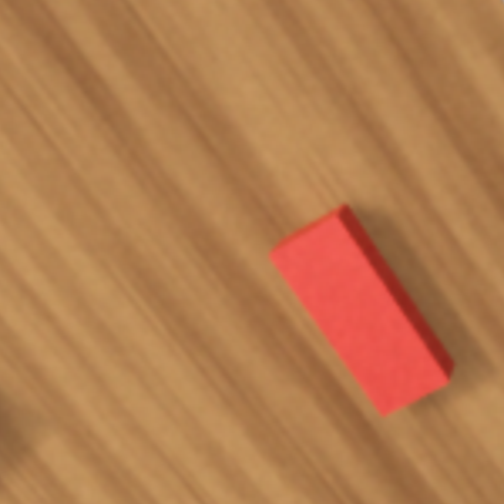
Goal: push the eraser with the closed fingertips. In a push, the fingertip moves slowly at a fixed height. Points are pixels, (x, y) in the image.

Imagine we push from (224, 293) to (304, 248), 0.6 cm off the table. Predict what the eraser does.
It slides, and turns clockwise by about 25° (seen from above).
